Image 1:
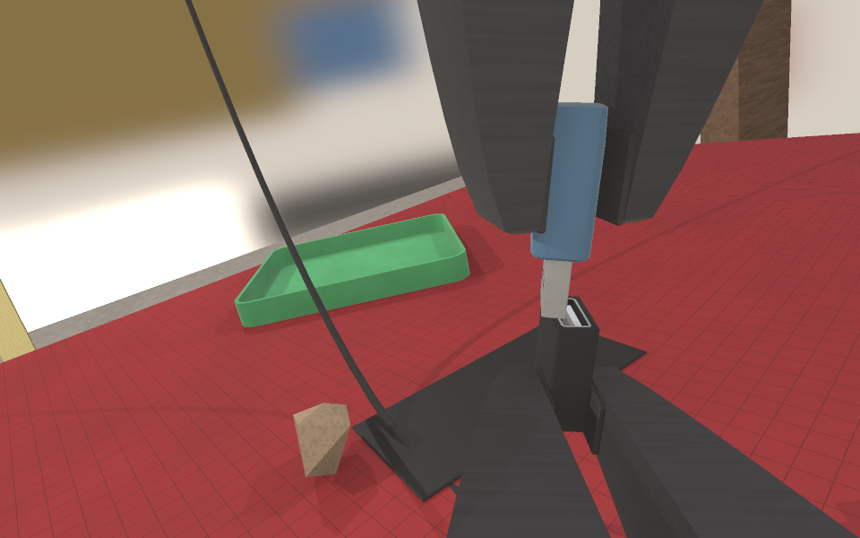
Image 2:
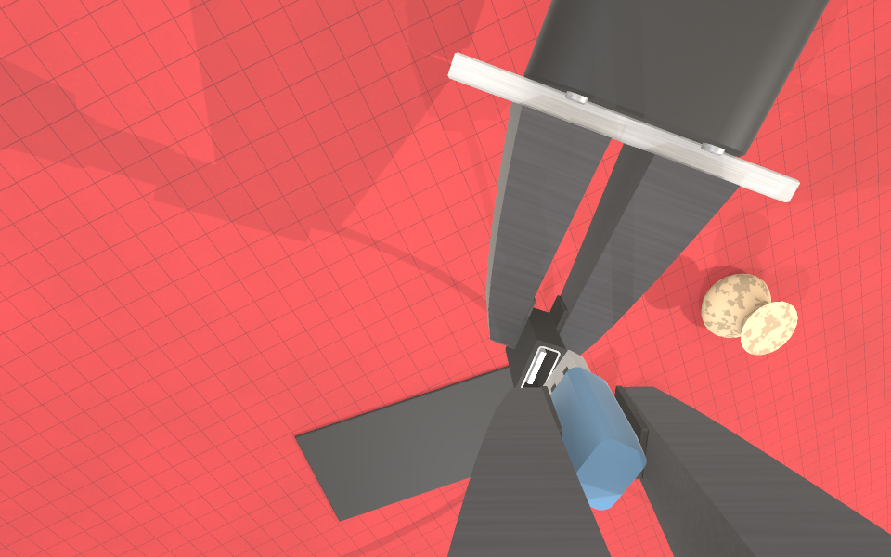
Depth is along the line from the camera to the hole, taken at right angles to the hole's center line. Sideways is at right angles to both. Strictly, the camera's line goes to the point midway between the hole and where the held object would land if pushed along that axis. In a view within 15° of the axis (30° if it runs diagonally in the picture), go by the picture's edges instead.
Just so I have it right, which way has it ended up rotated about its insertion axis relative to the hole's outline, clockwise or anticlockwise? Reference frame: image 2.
Clockwise
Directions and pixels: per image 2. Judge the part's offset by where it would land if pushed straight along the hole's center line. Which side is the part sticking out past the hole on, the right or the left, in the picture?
right
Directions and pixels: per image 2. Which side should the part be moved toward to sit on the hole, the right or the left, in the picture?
left
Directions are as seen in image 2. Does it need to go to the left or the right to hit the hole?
left
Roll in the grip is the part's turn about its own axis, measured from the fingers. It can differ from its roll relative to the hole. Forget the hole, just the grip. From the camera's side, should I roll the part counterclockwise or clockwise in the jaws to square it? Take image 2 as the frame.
counterclockwise
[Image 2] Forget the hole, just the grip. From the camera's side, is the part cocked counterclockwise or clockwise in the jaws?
clockwise
